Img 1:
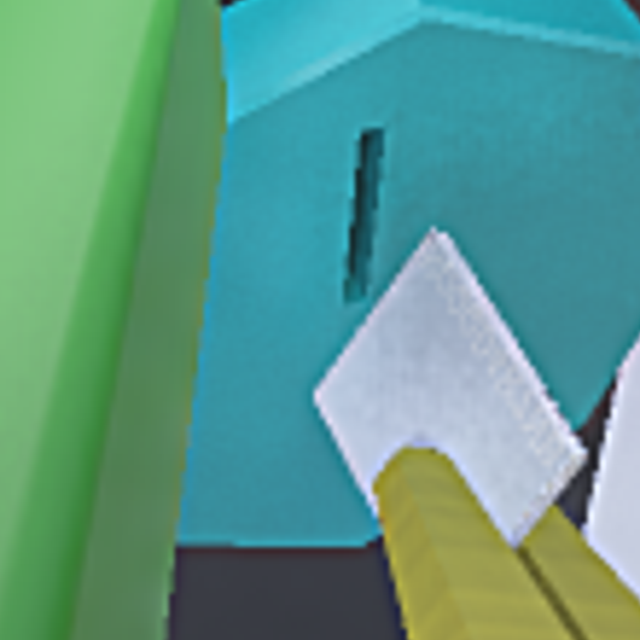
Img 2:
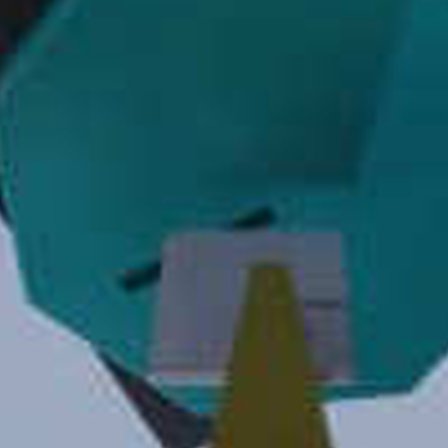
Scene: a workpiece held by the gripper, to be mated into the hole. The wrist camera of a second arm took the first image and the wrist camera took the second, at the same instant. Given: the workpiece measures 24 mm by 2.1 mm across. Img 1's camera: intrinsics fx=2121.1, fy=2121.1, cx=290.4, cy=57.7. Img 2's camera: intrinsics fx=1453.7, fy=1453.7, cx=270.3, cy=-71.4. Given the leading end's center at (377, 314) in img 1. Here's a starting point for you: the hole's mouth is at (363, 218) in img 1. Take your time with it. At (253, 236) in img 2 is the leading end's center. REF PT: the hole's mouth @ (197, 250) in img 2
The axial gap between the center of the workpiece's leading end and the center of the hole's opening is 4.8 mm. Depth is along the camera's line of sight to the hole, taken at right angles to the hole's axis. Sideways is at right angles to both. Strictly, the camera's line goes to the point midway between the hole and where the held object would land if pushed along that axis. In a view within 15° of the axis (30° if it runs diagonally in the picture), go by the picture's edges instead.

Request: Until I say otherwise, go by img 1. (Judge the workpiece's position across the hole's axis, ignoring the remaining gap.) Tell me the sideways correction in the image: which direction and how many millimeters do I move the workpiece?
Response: Right, 4 mm
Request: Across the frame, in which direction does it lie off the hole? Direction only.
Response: left
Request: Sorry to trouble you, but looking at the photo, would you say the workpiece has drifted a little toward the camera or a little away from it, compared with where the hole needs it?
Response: away
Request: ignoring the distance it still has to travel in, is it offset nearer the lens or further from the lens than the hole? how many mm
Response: further from the lens, 9 mm
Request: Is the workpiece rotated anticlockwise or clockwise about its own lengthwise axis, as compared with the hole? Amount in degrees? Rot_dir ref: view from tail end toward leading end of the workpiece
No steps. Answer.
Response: 29.3° clockwise
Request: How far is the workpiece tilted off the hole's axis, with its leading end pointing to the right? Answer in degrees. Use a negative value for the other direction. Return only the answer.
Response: -0.1
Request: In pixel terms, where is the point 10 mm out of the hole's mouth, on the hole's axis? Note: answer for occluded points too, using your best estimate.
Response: (401, 283)
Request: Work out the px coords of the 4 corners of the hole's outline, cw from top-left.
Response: (360, 131), (386, 125), (366, 300), (342, 306)
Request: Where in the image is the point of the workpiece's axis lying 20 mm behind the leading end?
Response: (457, 452)
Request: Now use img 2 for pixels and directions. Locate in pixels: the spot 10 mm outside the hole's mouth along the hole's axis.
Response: (193, 289)
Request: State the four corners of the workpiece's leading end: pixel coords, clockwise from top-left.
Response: (166, 229), (341, 229), (340, 243), (167, 243)
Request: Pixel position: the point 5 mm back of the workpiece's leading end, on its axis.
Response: (253, 255)
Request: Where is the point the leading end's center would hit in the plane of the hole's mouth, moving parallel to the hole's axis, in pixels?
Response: (254, 218)
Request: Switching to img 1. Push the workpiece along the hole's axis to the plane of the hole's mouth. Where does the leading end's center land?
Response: (359, 284)
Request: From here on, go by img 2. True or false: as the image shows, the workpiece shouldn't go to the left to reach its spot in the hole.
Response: False
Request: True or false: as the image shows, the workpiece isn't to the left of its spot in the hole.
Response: True
